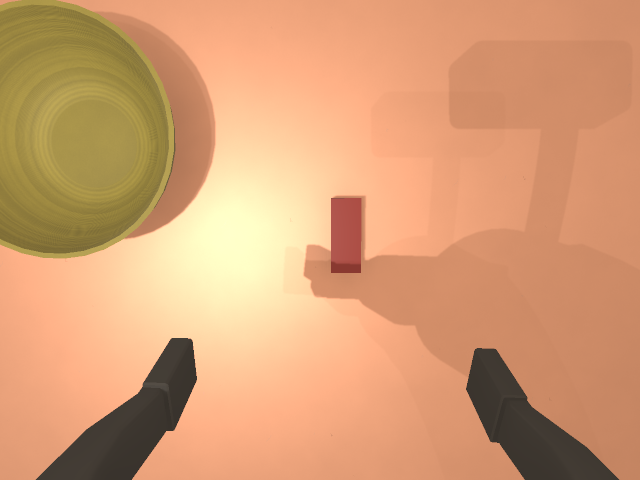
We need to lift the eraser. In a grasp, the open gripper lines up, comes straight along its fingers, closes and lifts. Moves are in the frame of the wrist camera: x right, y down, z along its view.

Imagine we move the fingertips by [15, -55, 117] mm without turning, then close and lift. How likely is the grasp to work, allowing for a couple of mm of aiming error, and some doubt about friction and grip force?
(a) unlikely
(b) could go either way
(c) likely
b

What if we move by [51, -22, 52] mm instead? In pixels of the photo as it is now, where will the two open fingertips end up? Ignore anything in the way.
[331, 281] and [531, 288]
